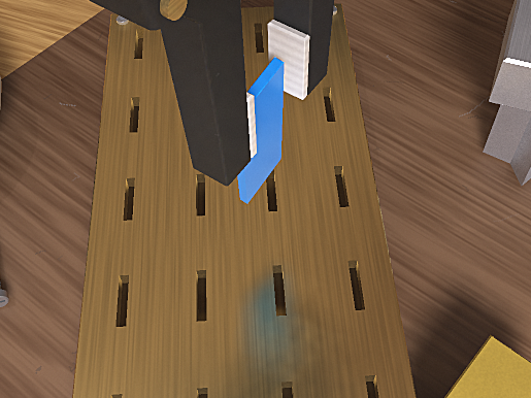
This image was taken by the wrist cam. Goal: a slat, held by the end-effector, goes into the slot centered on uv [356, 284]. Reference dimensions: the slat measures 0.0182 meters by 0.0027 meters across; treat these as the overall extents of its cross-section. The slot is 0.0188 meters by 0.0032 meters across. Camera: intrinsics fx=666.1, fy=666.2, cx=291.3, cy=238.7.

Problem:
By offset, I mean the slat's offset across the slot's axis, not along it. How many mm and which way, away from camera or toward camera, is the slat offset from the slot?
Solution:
17.1 mm away from the camera.
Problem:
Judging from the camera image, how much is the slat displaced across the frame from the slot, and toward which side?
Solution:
32.1 mm toward the left
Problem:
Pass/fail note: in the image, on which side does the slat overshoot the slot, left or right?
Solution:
Left
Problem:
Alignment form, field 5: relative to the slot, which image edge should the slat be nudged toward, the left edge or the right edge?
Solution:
Right edge
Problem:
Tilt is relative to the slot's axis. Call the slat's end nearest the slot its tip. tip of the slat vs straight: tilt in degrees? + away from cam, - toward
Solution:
+13.8°
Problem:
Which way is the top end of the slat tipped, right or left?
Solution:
It's tipped right.
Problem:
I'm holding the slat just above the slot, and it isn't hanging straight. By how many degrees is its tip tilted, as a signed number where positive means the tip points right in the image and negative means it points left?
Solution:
-2.0°
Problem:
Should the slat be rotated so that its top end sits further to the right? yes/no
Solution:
no
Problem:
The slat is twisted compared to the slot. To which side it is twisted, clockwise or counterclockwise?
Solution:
Clockwise
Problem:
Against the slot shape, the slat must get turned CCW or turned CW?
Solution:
CCW
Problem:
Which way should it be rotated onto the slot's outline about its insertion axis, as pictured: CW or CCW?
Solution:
CCW
